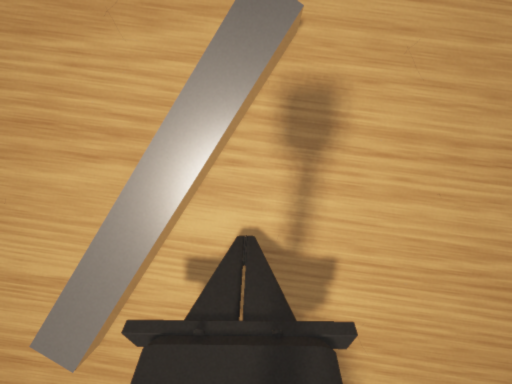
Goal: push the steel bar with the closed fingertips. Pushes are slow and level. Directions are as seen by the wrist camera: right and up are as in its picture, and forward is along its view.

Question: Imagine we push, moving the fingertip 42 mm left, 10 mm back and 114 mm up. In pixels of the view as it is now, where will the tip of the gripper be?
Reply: [177, 57]

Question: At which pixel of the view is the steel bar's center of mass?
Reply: [163, 189]

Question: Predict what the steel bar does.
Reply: It slides, and turns counterclockwise by about 20° (seen from above).

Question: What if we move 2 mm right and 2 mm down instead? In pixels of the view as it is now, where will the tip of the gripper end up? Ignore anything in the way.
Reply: [248, 241]

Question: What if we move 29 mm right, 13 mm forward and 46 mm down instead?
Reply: [286, 297]

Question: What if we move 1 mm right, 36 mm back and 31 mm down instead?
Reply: [244, 313]

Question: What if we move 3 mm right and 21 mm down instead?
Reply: [250, 268]

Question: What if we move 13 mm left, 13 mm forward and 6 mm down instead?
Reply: [228, 242]

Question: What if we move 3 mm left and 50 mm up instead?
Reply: [241, 162]

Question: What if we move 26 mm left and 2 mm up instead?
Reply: [206, 234]
